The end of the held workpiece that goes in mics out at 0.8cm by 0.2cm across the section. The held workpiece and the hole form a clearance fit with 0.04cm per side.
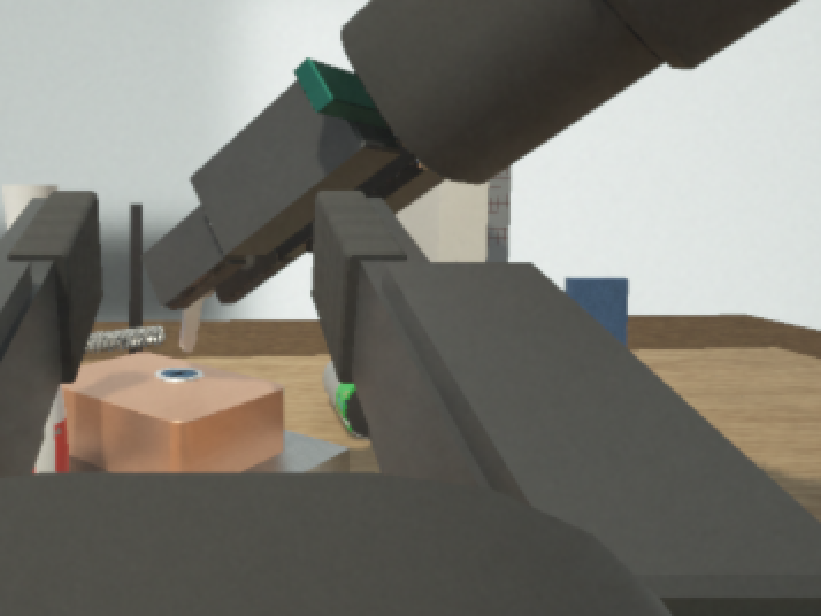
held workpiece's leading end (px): [187, 351]
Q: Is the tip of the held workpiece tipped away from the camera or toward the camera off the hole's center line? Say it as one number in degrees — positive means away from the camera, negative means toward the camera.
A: +2
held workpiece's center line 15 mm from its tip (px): [192, 313]
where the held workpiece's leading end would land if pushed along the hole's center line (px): [187, 374]
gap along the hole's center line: 8.8 mm
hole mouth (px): [179, 373]
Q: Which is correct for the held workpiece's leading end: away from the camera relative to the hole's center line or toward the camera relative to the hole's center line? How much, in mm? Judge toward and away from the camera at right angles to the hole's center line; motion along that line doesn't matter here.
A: Can't tell exactly from this view: probably between 12.0 mm toward and 3.0 mm away. A closer look or another angle would help.
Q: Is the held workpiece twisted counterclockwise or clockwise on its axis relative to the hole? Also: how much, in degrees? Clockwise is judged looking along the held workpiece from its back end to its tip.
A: Can't tell exactly from this view: somewhere between 30° clockwise and 22° counterclockwise. A closer look or another angle would help.
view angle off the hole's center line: 75°
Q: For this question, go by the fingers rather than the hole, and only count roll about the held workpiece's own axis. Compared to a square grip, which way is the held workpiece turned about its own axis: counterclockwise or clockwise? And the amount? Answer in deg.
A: Can't tell exactly from this view: somewhere between 39° clockwise and 13° counterclockwise. I'd look again from closer, or from another side.
